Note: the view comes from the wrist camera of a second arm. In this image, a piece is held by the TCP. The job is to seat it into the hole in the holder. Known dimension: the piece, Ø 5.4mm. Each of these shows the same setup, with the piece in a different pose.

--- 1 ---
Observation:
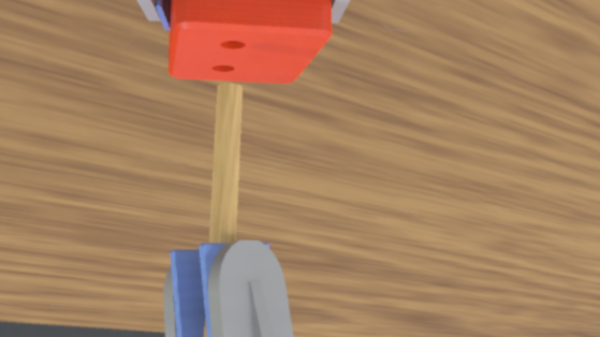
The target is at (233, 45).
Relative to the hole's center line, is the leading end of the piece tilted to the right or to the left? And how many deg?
Right, 2°
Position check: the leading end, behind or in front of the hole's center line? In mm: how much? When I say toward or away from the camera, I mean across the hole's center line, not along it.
In front, 2.7 mm
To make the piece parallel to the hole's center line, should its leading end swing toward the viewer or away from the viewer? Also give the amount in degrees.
Toward, 2°
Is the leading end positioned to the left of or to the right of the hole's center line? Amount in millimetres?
Left, 0.5 mm

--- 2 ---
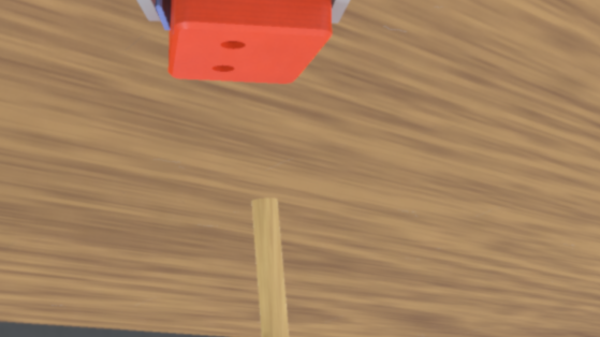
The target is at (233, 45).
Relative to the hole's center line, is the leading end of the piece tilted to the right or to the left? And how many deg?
Left, 4°
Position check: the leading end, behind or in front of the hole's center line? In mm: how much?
In front, 1.2 mm
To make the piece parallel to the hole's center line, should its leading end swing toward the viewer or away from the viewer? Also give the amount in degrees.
Toward, 3°
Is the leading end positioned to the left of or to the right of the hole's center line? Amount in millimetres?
Right, 7.0 mm

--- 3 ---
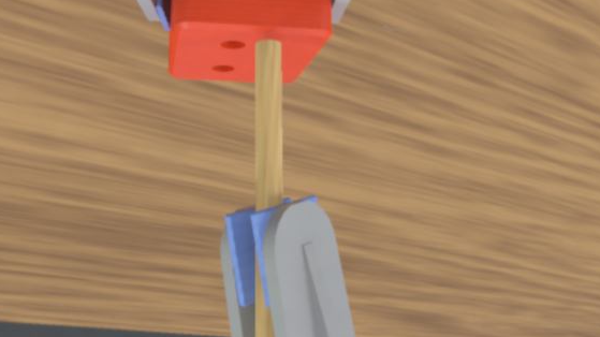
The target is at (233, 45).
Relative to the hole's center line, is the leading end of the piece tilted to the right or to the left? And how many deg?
0°
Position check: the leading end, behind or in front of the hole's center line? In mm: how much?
In front, 7.7 mm
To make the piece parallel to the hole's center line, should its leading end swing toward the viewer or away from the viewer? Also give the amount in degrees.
0°
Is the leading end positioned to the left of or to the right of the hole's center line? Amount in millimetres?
Right, 7.6 mm
